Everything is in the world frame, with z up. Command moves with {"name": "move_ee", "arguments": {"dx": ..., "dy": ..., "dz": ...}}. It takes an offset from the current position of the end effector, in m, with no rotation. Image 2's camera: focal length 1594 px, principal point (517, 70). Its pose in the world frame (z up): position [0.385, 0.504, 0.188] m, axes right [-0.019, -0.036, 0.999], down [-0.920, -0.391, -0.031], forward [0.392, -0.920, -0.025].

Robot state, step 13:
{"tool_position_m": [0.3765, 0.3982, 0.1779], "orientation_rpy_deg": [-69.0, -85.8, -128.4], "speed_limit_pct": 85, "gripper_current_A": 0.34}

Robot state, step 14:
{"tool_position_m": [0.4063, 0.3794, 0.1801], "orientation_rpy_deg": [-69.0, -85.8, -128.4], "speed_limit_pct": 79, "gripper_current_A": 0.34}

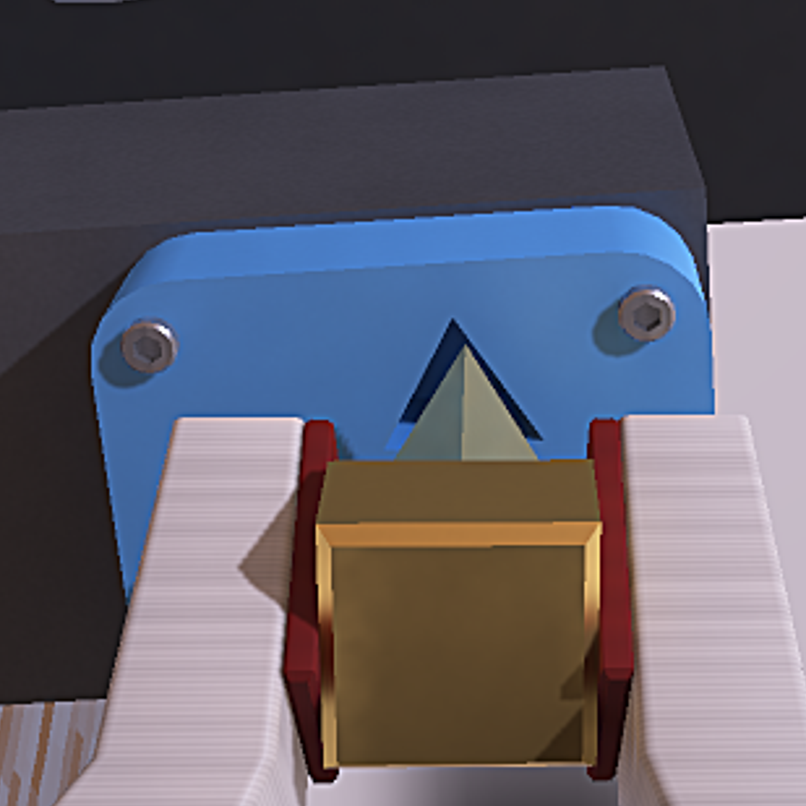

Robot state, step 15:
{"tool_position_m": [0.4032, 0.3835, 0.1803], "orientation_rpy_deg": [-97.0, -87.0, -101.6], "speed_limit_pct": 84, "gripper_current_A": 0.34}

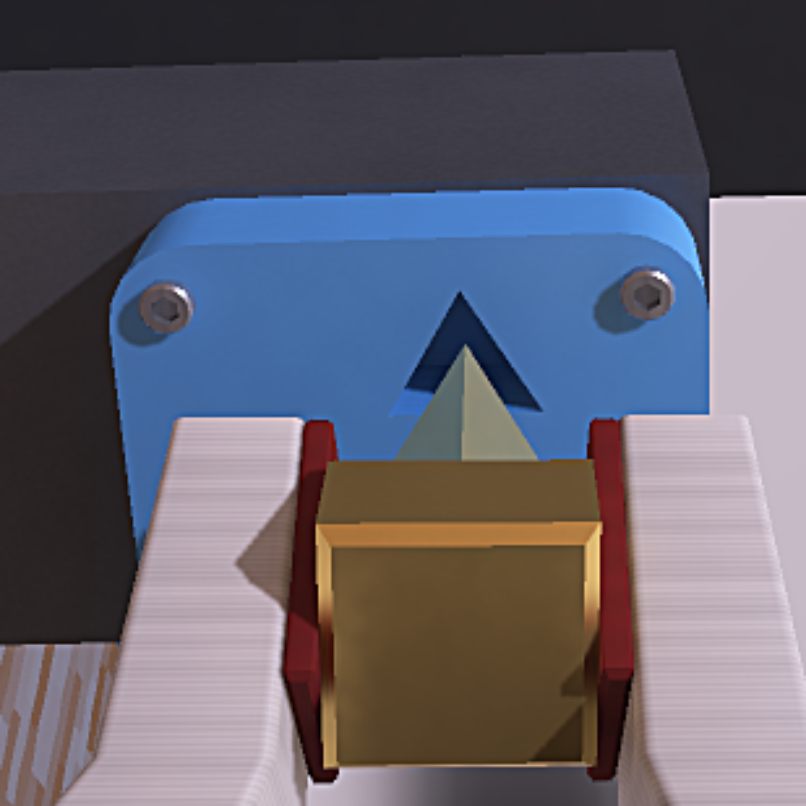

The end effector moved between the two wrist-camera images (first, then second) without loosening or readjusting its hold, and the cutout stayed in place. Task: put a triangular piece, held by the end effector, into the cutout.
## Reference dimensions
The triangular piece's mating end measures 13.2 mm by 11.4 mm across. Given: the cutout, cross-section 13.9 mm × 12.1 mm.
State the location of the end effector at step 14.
[0.4063, 0.3794, 0.1801]

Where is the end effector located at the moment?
[0.4032, 0.3835, 0.1803]

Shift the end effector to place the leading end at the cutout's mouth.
{"name": "move_ee", "arguments": {"dx": 0.0066, "dy": -0.0100, "dz": -0.0008}}
